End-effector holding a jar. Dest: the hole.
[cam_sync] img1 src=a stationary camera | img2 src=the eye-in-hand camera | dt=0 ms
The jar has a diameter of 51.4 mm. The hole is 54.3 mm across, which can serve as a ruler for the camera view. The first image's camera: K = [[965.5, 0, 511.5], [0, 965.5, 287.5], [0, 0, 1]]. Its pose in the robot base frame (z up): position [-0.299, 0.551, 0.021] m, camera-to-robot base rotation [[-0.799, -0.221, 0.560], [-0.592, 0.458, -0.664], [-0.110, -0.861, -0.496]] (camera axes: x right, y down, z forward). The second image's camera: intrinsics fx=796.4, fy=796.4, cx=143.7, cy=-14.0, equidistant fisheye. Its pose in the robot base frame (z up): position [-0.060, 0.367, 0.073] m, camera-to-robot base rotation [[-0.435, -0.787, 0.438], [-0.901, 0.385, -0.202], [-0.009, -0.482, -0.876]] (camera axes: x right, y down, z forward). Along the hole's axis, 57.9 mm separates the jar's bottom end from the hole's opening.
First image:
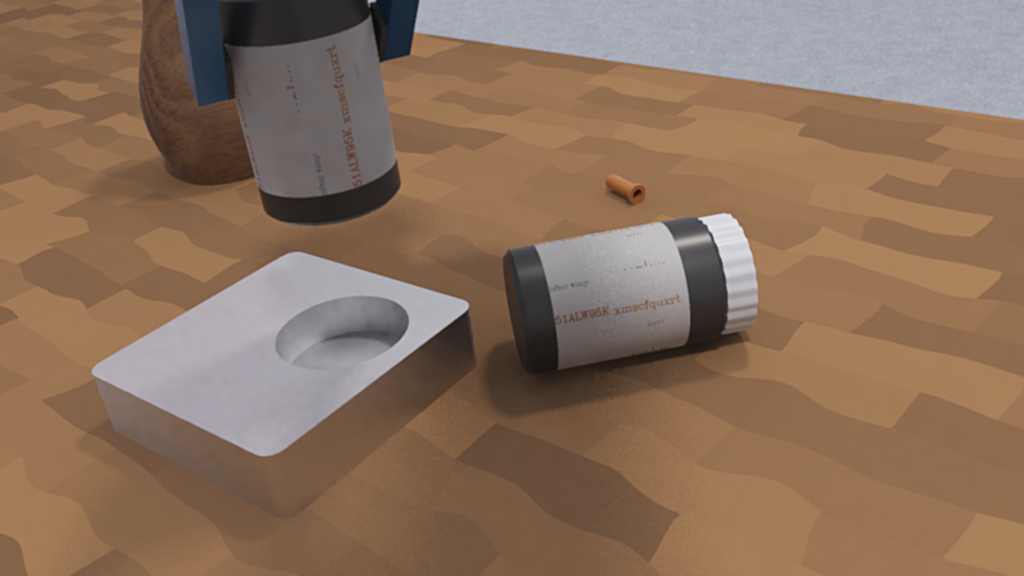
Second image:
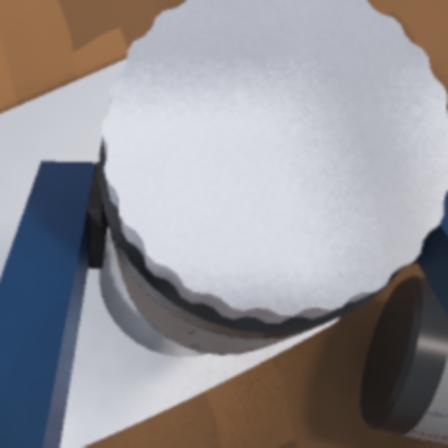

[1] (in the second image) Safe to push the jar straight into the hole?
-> No. Move the jar 7.4 mm left and 3.4 mm up in the image. Then slide it straight in.
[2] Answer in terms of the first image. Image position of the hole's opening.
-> (342, 330)
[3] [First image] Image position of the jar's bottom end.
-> (333, 197)
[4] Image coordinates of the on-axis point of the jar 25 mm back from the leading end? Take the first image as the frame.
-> (319, 134)
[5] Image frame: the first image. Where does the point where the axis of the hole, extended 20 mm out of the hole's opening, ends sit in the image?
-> (332, 287)
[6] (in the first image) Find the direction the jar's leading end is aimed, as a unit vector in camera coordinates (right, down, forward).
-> [0.11, 0.86, 0.50]
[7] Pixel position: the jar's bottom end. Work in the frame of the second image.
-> (225, 251)
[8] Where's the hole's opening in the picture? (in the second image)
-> (185, 272)
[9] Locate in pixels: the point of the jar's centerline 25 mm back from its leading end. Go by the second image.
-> (235, 232)
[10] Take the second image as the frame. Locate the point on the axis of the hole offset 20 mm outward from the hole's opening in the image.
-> (187, 262)
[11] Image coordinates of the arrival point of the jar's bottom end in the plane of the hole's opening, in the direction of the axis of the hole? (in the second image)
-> (208, 282)
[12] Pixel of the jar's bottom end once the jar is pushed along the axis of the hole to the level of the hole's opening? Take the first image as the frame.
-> (362, 327)
